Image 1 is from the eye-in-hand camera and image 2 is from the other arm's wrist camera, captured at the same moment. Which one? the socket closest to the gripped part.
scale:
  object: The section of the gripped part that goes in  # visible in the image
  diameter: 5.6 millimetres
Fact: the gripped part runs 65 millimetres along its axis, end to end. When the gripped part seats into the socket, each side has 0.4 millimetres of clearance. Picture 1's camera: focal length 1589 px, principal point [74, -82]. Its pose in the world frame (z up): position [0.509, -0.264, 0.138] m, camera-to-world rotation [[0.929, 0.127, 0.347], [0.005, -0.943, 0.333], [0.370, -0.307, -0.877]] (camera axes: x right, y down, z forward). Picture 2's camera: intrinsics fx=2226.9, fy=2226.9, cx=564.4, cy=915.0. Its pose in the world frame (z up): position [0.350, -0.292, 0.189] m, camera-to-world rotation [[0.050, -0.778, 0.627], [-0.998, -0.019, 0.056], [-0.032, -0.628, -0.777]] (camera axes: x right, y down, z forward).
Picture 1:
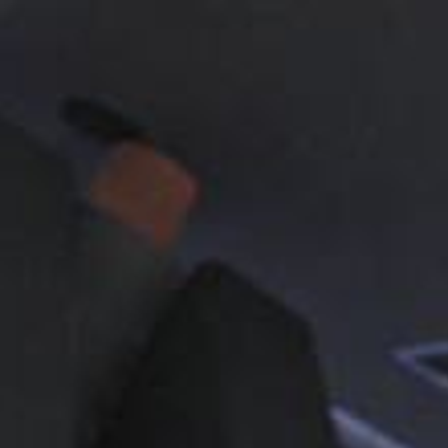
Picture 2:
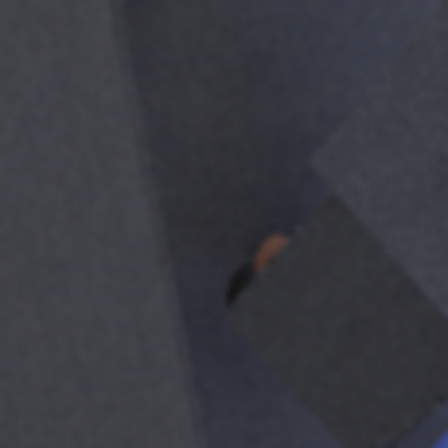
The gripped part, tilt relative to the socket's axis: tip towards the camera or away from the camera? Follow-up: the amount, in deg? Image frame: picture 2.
0 degrees
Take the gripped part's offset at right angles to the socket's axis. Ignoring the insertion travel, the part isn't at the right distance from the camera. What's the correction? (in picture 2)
Bring it closer to the camera.
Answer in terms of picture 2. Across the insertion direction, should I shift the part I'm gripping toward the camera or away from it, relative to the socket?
I should shift it toward the camera.
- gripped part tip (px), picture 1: [155, 167]
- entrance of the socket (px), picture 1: [103, 127]
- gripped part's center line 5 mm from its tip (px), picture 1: [116, 239]
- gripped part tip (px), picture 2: [270, 261]
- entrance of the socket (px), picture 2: [244, 294]
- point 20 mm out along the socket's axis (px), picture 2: [405, 348]
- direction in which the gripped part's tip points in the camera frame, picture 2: [-0.85, -0.43, 0.32]
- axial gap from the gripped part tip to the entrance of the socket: 1.4 mm
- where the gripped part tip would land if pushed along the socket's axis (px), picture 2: [259, 257]
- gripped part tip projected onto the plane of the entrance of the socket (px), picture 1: [164, 147]
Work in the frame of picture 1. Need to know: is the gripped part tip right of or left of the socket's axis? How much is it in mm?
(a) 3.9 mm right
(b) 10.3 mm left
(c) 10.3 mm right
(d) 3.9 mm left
a
